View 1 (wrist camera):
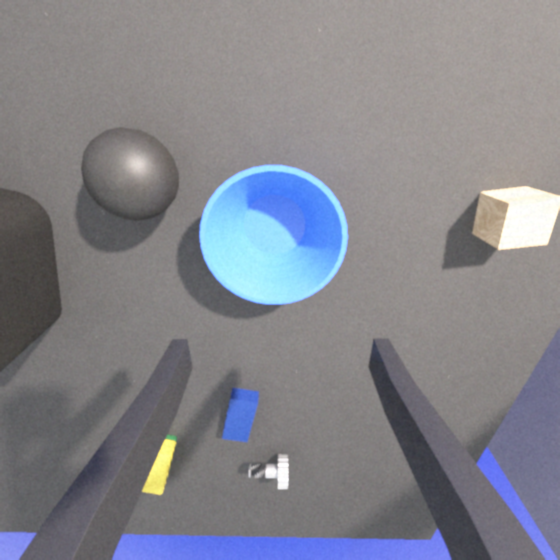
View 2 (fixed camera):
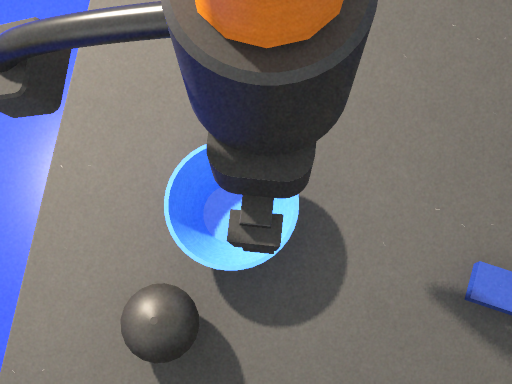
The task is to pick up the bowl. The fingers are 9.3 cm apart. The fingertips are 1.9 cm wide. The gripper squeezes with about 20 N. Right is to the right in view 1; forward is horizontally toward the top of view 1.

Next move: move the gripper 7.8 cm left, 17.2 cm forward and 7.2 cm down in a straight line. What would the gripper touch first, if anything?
Nothing
